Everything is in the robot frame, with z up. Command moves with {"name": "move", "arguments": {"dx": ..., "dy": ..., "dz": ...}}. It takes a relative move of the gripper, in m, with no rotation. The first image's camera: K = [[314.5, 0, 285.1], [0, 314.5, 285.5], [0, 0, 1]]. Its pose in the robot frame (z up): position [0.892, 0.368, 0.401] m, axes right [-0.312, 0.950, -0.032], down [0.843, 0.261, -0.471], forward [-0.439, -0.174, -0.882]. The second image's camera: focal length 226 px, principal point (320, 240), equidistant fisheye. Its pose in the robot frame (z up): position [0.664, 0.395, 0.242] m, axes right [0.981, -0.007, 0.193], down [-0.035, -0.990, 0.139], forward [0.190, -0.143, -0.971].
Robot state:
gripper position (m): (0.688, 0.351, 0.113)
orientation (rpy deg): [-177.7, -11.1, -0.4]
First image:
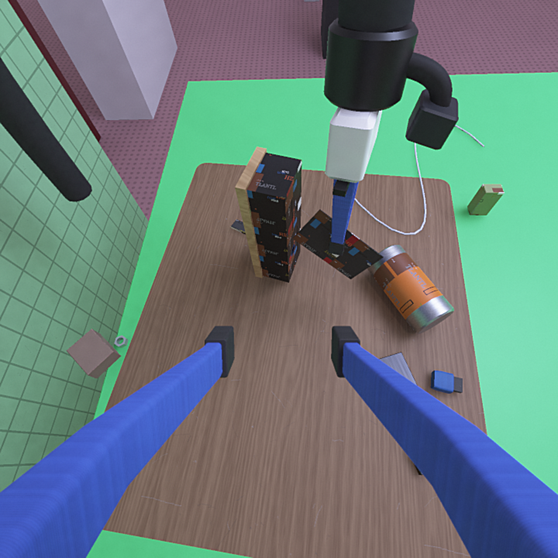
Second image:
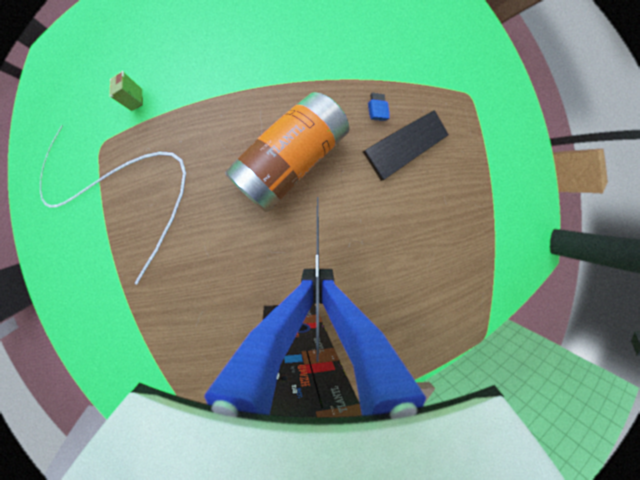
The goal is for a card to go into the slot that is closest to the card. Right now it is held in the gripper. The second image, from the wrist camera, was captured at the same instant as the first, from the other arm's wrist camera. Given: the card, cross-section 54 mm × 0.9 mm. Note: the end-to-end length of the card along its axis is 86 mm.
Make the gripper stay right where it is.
{"name": "move", "arguments": {"dx": 0.000, "dy": 0.000, "dz": 0.000}}
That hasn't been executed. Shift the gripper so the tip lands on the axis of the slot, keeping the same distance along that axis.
{"name": "move", "arguments": {"dx": -0.003, "dy": 0.000, "dz": 0.002}}
